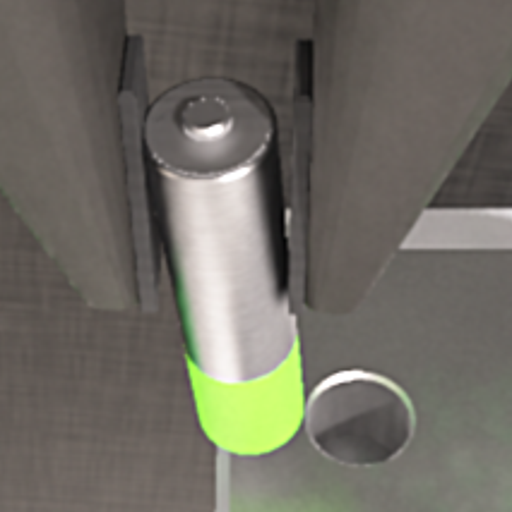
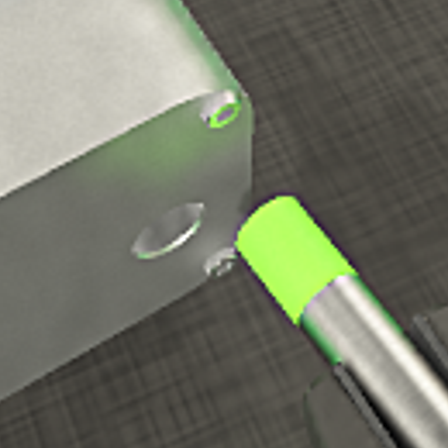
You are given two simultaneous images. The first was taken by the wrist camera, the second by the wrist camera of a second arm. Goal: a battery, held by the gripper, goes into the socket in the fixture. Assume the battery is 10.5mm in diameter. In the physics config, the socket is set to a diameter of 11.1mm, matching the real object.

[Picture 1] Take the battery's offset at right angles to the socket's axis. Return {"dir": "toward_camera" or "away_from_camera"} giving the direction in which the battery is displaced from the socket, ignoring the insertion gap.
{"dir": "toward_camera"}

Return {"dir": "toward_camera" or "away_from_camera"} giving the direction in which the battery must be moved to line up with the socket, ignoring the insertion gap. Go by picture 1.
{"dir": "away_from_camera"}

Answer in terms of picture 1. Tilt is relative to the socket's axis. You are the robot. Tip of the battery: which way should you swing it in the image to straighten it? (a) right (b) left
b

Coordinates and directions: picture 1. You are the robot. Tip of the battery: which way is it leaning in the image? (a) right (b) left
a

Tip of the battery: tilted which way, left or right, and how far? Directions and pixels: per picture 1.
4° to the right

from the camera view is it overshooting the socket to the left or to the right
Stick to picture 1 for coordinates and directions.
to the left

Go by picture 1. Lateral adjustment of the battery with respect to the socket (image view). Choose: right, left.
Right

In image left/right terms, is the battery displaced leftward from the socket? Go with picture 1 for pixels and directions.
Yes

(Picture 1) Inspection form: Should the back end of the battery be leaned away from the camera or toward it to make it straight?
The back end should be leaned 4° away from the camera.

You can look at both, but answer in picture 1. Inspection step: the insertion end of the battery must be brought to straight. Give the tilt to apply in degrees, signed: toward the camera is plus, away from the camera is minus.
4°
